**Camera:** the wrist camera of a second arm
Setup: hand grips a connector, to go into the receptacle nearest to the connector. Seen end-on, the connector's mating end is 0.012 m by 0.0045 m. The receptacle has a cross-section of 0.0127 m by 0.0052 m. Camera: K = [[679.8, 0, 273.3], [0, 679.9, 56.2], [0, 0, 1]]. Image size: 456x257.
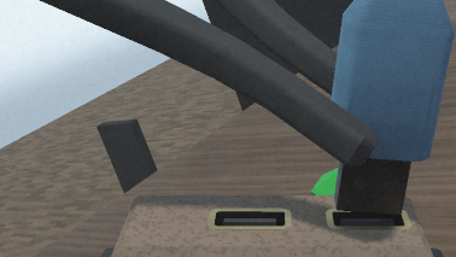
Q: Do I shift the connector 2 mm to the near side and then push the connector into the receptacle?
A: Not yet. Tilt the connector's tail end 6 deg left and 2 deg to the far side, pivoting on its tip. Then make that move, and slide it straight in.

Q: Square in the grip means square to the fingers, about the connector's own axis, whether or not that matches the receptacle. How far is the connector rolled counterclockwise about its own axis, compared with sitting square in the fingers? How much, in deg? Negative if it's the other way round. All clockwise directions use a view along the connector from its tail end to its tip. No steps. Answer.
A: +26
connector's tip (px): [367, 206]
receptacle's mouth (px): [367, 218]
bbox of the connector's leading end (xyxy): [333, 197, 401, 215]
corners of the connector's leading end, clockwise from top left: [333, 197], [396, 202], [401, 215], [336, 211]
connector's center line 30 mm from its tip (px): [392, 52]
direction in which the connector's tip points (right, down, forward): [-0.10, 0.94, 0.33]
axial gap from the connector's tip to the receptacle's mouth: 1 mm
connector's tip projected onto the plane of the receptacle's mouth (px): [366, 213]
